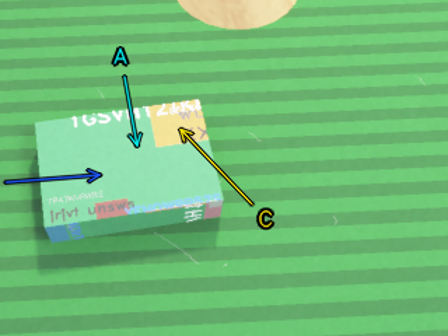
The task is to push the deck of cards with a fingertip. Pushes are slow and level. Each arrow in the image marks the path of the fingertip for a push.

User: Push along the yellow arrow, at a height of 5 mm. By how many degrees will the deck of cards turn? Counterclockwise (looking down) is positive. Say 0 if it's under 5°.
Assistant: 18
